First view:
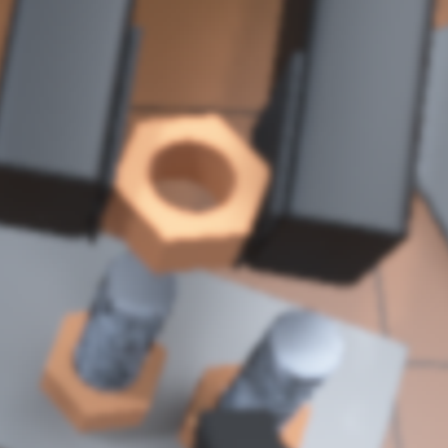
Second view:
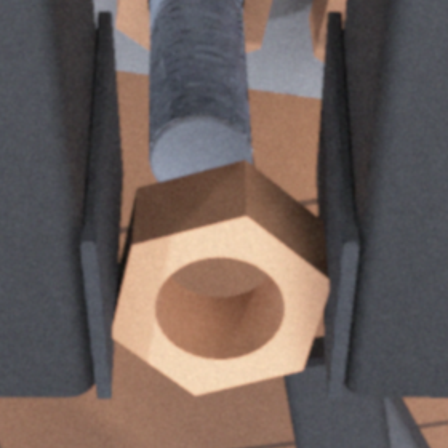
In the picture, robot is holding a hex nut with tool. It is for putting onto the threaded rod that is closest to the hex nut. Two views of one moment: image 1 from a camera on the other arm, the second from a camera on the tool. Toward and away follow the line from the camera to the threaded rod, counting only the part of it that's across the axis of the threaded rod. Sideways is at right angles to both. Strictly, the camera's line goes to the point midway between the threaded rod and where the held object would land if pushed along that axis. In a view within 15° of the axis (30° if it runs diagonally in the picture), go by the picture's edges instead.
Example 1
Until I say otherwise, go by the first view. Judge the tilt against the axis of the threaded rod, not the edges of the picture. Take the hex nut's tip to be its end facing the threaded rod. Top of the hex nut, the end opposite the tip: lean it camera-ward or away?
Camera-ward
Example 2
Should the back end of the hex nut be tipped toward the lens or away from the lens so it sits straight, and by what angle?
Toward the lens, 4°
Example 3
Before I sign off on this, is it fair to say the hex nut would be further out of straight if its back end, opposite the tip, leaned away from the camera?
Yes
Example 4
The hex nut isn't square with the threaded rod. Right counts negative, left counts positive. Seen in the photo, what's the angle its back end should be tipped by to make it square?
-3°
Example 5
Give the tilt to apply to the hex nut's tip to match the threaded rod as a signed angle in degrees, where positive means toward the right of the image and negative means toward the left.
-3°
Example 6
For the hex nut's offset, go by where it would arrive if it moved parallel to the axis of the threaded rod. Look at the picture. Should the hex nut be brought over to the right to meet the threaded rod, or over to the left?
left
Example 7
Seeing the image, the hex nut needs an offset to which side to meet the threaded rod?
The left
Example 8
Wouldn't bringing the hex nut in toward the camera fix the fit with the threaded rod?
Yes
